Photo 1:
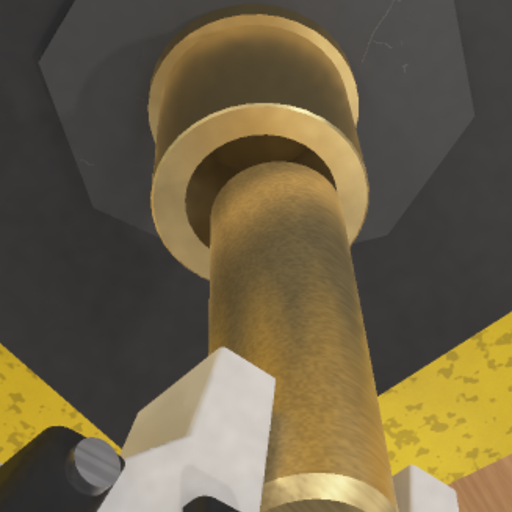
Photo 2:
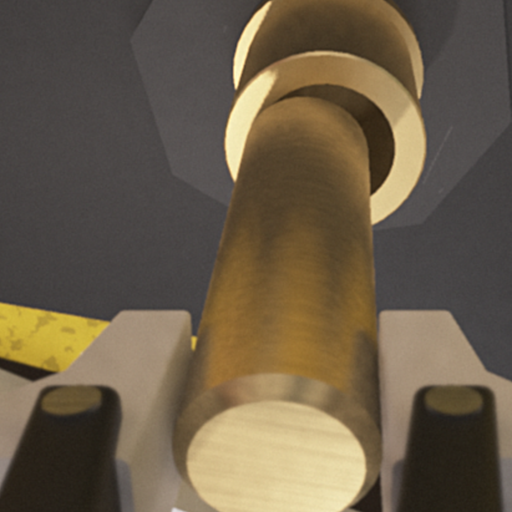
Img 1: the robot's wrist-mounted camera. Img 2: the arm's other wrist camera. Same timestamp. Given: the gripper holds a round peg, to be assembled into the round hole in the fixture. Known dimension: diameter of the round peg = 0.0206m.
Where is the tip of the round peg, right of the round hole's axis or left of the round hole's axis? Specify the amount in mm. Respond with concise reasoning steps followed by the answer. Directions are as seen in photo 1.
Tip at (277, 213), round hole at (262, 201)
Gap along the axis ≈ 0.2 mm
Pushed straight in, it lands at (276, 212)
Its miss has a component of 13.8 px right
Scale that way ≈ 6.4 px/mm
Offset = 13.8 / 6.4 = 2.2 mm
Answer: Right, 2.2 mm
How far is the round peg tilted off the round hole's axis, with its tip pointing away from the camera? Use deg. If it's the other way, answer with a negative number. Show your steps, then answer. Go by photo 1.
If it were straight, the round peg would be seen about 31° from end-on
It's seen about 31° from end-on
Its back end leans 31 - 31 = 0°
Answer: 0
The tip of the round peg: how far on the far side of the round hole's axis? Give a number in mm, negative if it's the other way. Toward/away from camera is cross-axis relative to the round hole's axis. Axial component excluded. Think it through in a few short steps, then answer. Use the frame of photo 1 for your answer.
Photo 1: tip at (277, 213), round hole at (262, 201)
Photo 2: tip at (306, 150), round hole at (325, 150)
Let g be the gap along the axis, d the offset away from photo 1's camera, and s the offset to the right in photo 1
s ≈ 2.2 mm
In photo 1 it looks 2.1 mm out along the axis: 0.5 g + 0.87 d - 0.01 s = 2.1
In photo 2 it looks 0.2 mm out along the axis: 0.44 g - 0.6 d + 0.67 s = 0.2
Solving: g = 0.2 mm, d = 2.3 mm
Answer: 2.3
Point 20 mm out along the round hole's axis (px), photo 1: (267, 271)
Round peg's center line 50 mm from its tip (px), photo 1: (295, 427)
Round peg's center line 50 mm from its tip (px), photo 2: (289, 335)
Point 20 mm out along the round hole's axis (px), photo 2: (322, 210)
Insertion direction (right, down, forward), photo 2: [0.00, -0.54, 0.84]
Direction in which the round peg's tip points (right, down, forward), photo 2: [0.00, -0.53, 0.85]
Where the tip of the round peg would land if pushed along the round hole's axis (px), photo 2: (306, 150)
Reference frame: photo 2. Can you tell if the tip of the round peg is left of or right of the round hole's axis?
Left
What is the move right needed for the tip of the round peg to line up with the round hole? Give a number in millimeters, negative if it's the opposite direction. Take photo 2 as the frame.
3.1
